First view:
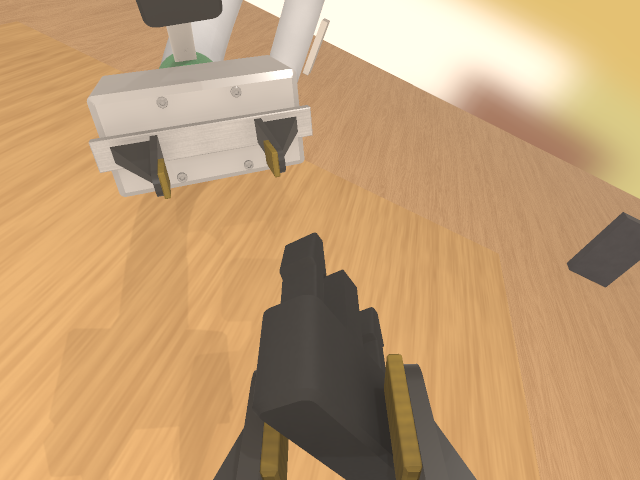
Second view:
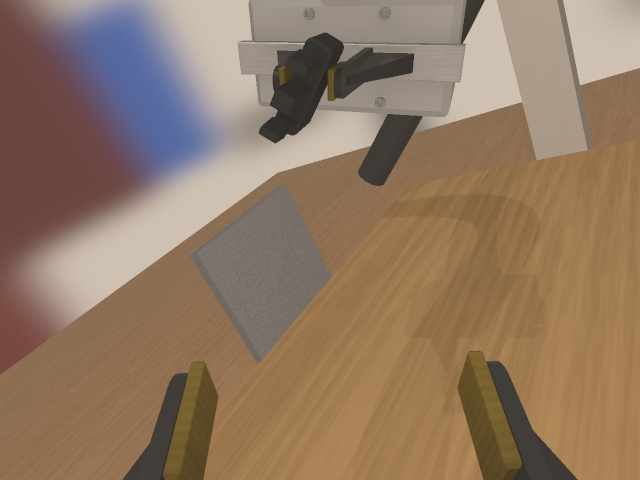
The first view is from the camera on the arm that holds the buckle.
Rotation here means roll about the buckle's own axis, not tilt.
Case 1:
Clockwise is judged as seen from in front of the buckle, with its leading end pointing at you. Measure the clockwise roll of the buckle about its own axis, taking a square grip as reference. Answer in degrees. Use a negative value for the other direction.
+27

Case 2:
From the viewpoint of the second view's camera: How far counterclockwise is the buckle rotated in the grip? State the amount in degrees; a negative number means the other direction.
-27

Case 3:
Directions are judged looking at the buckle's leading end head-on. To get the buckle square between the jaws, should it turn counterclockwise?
yes

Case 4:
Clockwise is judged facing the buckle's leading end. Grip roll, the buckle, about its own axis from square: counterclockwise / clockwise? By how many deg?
clockwise, 27 deg
